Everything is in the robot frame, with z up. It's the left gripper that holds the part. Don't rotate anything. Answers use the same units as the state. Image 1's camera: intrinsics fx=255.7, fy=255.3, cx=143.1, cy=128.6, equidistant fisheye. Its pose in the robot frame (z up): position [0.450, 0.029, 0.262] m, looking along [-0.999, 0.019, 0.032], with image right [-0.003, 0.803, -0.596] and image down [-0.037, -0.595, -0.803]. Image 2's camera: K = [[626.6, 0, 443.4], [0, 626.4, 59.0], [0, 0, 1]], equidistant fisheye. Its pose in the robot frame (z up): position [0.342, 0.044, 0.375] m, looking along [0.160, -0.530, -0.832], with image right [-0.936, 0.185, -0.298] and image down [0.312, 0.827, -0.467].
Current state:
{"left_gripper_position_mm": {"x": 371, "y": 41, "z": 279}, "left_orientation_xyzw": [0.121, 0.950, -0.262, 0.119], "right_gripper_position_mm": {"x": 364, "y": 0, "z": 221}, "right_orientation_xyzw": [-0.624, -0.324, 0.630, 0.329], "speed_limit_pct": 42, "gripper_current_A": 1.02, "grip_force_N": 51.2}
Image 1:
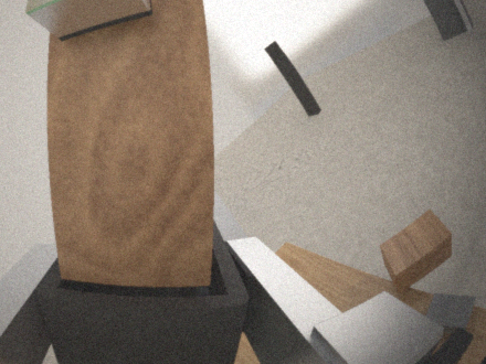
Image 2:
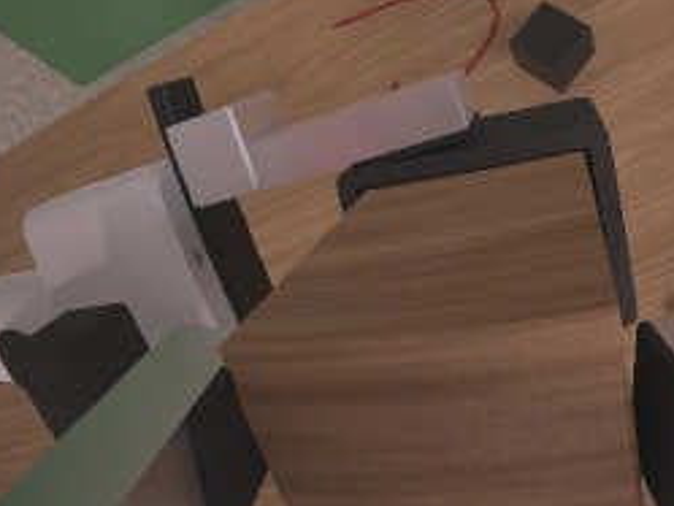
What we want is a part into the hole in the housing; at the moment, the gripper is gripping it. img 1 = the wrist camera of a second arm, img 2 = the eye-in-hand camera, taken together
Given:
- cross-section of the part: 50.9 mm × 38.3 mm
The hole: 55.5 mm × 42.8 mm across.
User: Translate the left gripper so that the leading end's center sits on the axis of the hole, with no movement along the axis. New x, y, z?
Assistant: {"x": 372, "y": 43, "z": 278}
